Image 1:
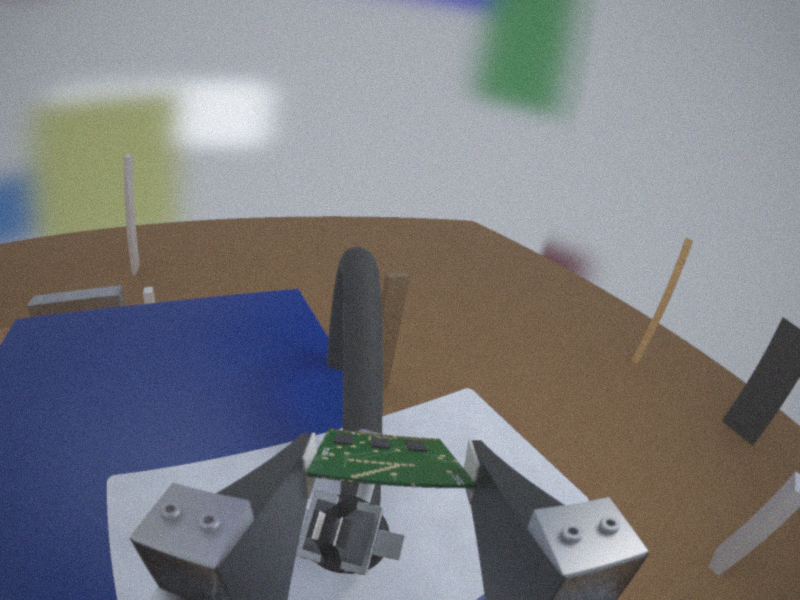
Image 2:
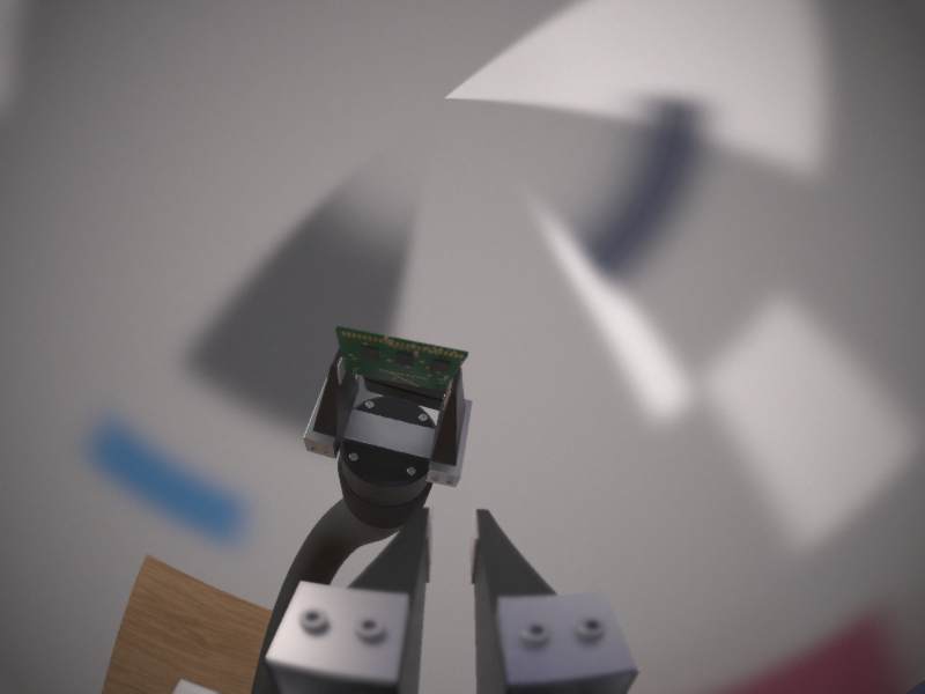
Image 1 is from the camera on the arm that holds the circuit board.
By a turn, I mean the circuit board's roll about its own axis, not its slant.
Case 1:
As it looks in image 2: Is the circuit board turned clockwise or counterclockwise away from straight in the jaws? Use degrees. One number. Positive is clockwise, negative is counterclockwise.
-4
